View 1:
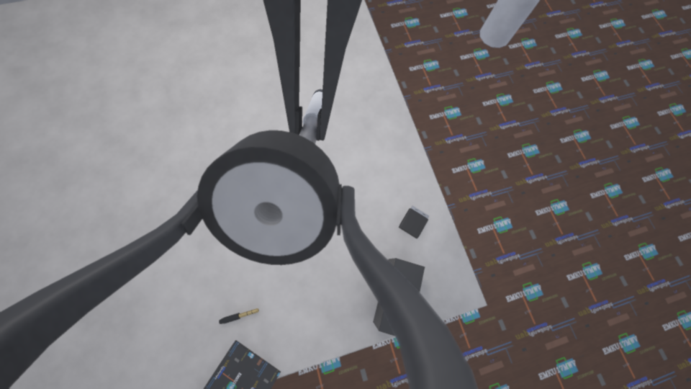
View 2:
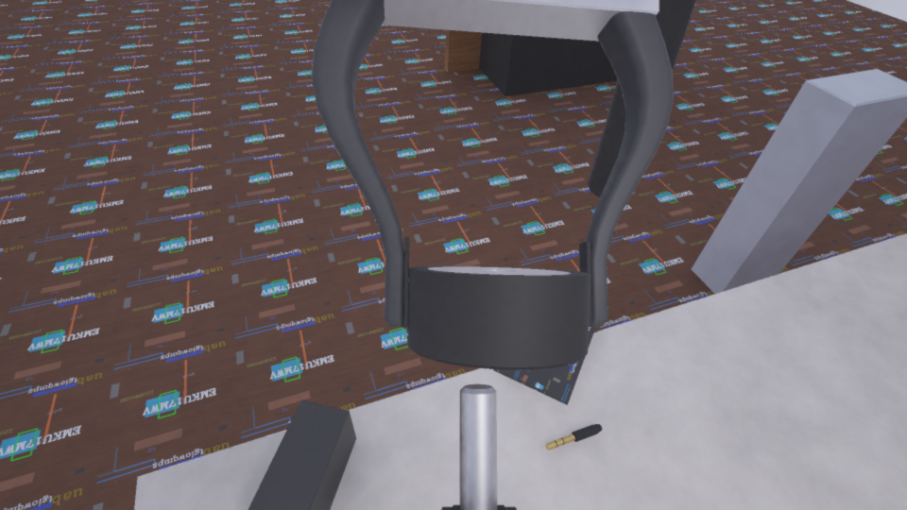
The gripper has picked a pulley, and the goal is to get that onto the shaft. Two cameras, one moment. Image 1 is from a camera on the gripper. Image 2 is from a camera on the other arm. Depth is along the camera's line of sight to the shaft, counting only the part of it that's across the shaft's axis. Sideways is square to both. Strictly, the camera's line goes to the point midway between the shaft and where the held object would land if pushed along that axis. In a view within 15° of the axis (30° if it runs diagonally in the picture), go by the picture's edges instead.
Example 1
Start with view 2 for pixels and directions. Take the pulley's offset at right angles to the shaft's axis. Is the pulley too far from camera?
Yes
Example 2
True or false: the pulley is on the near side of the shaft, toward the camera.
False
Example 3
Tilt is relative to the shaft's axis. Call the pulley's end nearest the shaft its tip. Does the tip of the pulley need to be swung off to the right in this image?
Yes.
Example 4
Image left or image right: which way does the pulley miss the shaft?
Image right
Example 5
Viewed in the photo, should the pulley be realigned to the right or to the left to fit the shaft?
Left
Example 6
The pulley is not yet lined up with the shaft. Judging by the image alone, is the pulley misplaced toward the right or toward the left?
Toward the right
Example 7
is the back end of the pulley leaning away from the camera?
no
